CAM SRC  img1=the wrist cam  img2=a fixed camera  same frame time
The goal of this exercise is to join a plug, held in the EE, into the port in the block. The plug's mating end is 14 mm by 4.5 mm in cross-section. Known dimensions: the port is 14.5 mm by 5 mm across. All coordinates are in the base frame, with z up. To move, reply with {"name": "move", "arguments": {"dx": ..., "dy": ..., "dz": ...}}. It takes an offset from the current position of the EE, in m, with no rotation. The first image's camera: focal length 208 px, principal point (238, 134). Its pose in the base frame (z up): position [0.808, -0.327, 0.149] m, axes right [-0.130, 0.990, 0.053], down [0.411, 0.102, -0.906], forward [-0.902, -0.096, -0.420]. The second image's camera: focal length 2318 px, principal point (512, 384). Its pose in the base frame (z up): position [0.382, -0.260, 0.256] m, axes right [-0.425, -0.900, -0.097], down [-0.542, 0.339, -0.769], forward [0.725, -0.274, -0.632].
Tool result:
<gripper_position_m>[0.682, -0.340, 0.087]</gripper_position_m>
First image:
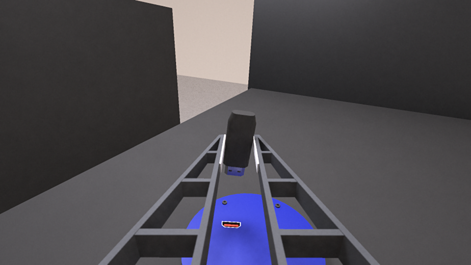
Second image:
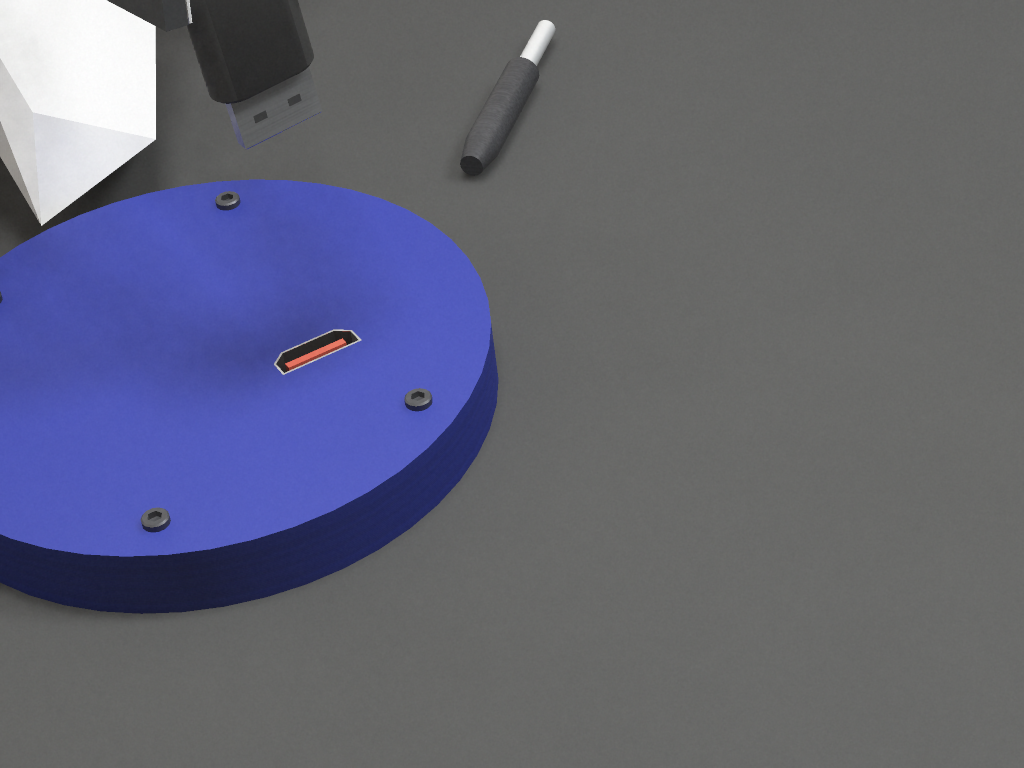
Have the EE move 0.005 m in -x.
{"name": "move", "arguments": {"dx": -0.005, "dy": 0.000, "dz": 0.000}}

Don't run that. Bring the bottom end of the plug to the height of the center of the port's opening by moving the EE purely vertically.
{"name": "move", "arguments": {"dx": 0.000, "dy": 0.000, "dz": -0.047}}
